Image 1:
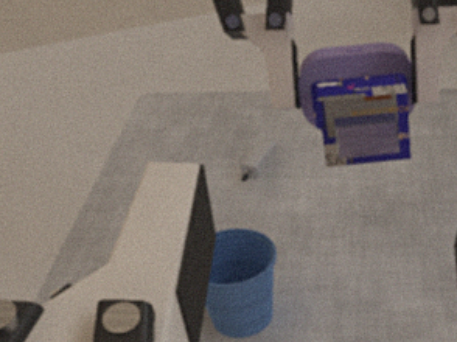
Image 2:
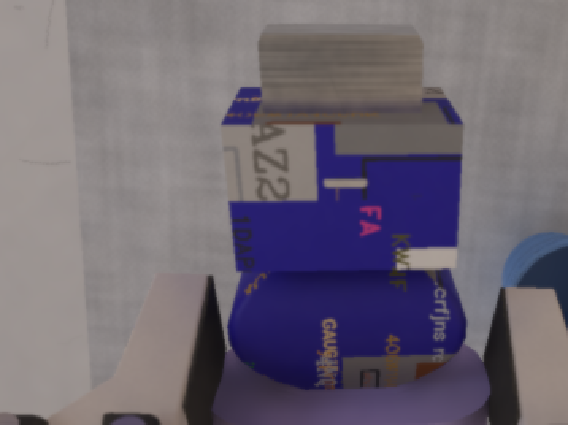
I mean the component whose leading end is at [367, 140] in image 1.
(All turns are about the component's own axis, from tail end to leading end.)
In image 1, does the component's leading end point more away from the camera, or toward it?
toward
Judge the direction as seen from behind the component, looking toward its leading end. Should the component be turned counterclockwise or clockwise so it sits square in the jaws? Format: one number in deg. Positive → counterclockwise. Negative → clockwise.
2.5
